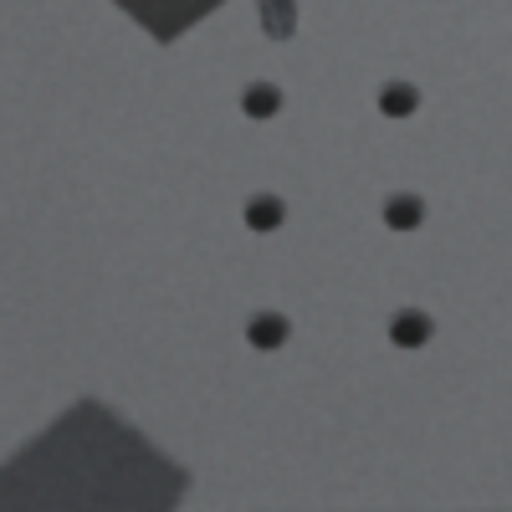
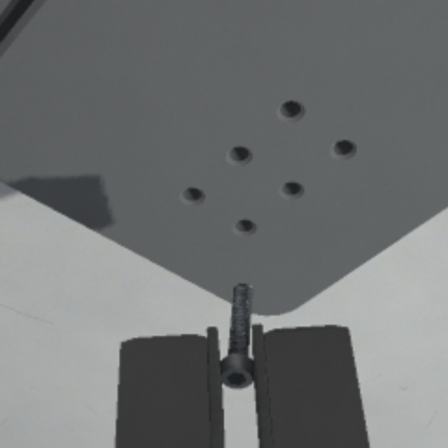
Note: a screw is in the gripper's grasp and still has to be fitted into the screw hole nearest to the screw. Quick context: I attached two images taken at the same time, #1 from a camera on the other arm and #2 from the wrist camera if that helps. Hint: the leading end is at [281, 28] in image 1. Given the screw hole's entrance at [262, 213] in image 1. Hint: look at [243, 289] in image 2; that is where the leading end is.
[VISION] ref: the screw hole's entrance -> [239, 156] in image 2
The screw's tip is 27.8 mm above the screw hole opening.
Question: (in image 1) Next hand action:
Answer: Swing the screw's rear end 10° to the right and 4° toward the viewer, pivoting on its leading end. Move the screw 1.3 mm to the left and 1.6 mm away from the viewer. Then push it straight in.

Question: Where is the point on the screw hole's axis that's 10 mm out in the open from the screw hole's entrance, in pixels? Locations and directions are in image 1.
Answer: [263, 145]

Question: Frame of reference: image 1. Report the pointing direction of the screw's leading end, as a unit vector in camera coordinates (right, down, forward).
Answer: [0.13, 0.51, 0.85]

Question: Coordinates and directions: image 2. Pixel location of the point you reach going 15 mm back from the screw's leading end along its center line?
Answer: [237, 364]

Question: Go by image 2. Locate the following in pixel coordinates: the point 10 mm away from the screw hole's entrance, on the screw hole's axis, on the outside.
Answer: [240, 196]

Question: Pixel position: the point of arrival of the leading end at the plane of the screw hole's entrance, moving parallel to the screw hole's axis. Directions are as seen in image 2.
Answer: [238, 165]

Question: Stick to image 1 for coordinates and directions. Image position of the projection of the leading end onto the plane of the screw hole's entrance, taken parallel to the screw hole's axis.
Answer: [277, 227]

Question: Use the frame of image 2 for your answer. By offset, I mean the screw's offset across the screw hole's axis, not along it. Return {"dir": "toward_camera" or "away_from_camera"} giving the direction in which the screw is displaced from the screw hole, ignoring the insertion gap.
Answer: {"dir": "away_from_camera"}

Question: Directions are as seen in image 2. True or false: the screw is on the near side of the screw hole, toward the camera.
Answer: False
